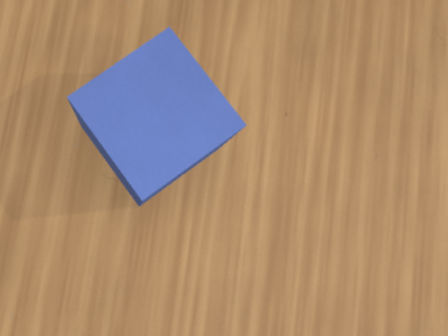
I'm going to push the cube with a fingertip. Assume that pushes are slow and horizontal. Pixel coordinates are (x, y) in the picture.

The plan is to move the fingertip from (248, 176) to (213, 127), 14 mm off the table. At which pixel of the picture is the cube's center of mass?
(152, 126)

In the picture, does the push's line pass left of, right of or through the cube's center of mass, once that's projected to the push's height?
Right of it

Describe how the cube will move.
It slides, and turns counterclockwise by about 25° (seen from above).
